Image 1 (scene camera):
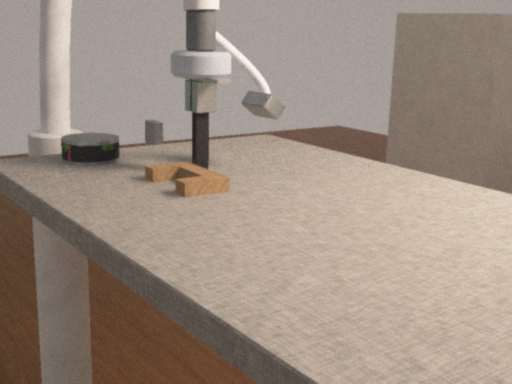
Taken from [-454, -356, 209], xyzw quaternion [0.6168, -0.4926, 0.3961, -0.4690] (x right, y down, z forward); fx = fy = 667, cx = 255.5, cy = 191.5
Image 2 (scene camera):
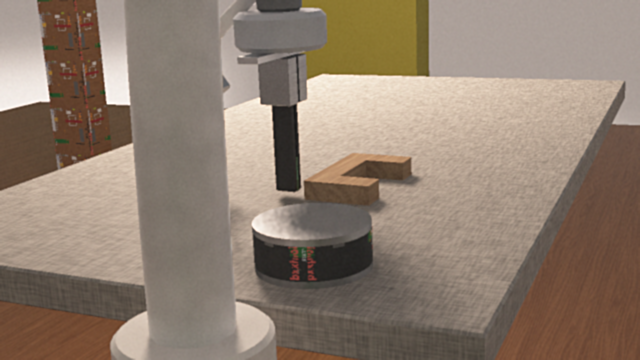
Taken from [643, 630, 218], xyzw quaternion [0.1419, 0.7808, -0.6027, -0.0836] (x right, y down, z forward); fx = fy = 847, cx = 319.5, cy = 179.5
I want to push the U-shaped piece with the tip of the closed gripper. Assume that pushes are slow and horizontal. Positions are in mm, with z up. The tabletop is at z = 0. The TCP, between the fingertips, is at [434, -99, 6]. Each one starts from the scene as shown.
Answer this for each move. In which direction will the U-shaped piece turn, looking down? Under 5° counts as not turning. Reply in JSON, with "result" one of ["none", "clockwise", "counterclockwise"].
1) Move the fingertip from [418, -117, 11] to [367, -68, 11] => {"result": "counterclockwise"}
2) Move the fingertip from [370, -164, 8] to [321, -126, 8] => {"result": "clockwise"}
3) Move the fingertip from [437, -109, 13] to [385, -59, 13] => {"result": "counterclockwise"}
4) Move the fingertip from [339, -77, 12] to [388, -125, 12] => {"result": "none"}
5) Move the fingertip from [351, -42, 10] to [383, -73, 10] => {"result": "clockwise"}
